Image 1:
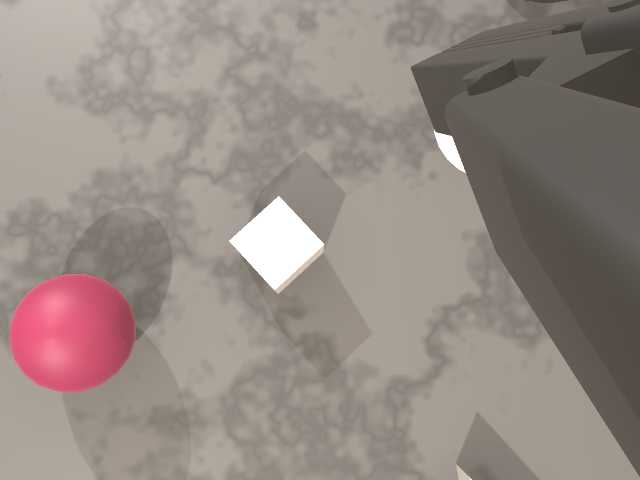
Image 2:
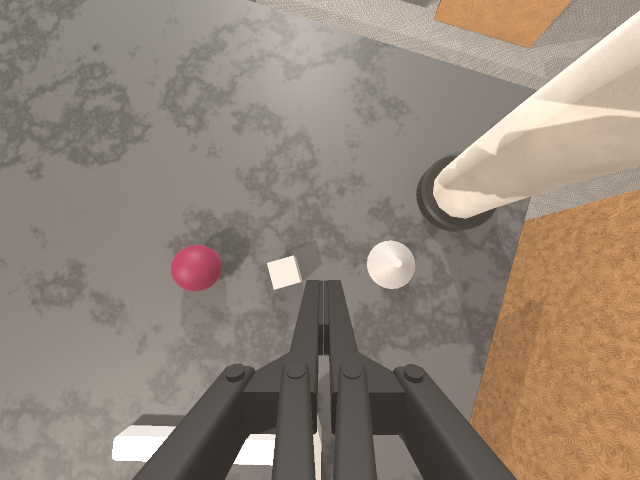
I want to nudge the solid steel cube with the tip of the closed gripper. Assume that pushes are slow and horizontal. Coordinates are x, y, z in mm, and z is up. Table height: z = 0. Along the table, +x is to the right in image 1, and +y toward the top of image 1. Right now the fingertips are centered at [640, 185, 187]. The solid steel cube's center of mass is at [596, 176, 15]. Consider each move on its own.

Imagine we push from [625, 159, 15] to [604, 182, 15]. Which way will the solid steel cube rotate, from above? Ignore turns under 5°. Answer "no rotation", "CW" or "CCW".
CCW

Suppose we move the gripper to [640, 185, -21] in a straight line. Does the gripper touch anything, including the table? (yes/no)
yes

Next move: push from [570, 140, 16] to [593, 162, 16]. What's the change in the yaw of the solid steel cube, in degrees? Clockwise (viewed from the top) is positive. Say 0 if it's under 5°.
-16
